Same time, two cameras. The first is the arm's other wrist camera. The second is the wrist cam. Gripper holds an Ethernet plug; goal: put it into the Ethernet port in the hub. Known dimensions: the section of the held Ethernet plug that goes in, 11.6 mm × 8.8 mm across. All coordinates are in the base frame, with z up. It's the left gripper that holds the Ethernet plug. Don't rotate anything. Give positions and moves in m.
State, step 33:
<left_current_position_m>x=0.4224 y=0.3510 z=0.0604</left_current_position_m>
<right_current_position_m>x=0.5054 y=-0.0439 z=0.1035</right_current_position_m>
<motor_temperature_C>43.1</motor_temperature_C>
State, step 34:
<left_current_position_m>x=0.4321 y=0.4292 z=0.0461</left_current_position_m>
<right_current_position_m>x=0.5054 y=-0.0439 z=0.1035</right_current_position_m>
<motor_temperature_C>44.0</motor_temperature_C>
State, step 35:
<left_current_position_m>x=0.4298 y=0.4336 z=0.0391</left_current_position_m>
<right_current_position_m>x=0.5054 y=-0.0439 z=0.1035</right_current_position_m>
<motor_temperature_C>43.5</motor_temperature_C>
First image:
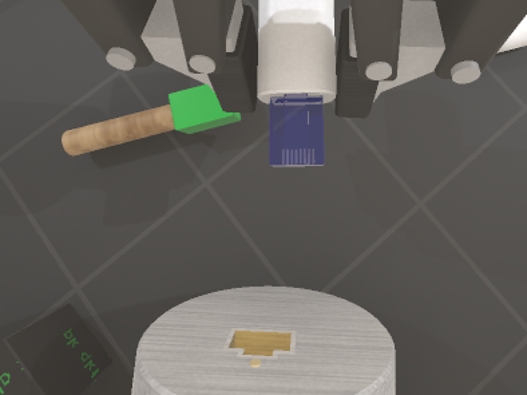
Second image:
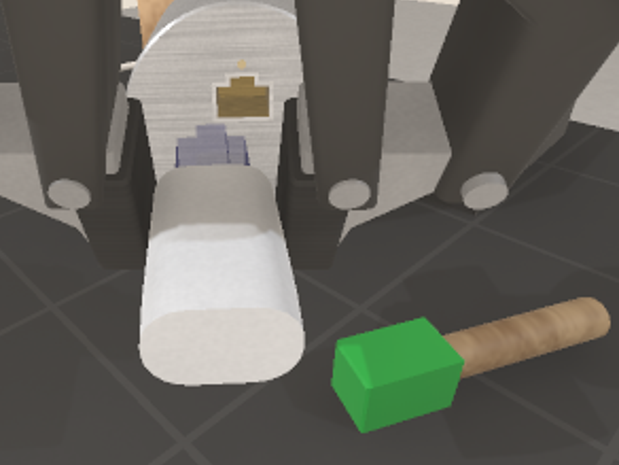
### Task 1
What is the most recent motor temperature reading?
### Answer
43.5 C
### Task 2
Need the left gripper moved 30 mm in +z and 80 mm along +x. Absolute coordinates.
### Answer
x=0.5098 y=0.4336 z=0.0691
